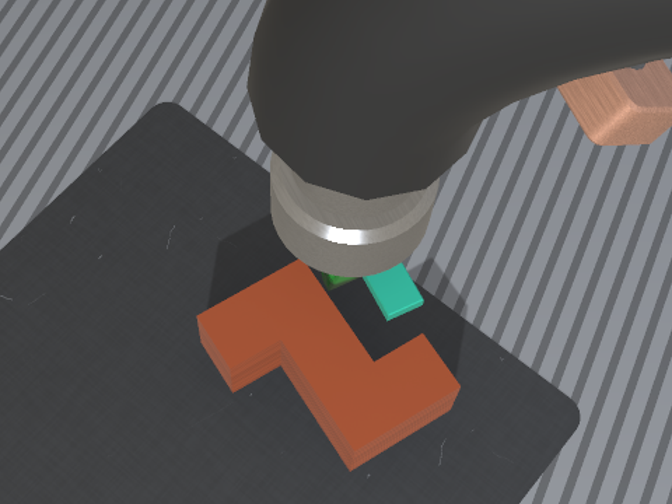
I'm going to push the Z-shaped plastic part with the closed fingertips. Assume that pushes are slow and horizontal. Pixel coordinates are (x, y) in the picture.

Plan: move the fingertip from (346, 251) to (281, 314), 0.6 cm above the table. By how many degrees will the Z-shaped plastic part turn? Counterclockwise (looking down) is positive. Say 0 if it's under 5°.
25
